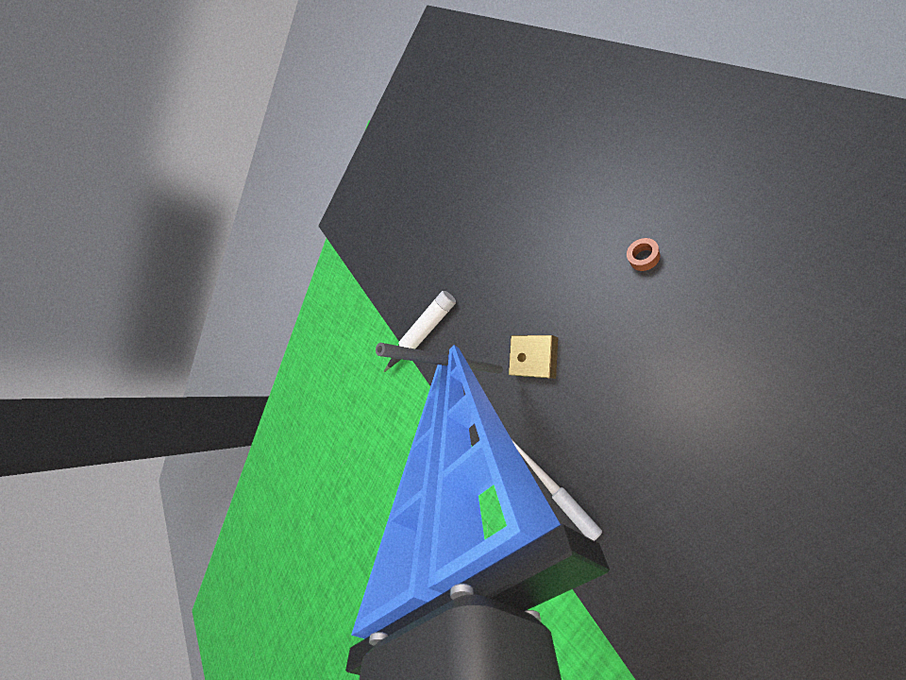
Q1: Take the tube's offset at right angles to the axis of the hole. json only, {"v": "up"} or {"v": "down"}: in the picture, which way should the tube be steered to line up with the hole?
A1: {"v": "up"}
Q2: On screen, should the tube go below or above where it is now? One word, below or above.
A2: above
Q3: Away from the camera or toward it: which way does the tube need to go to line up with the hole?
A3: toward
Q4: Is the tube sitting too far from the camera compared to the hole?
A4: Yes
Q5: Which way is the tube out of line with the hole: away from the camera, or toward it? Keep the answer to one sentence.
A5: It is out of line away from the camera.
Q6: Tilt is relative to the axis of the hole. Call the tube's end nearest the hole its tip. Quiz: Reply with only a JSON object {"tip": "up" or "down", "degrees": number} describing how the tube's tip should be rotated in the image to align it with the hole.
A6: {"tip": "up", "degrees": 1.6}
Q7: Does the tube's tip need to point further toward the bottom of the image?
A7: No
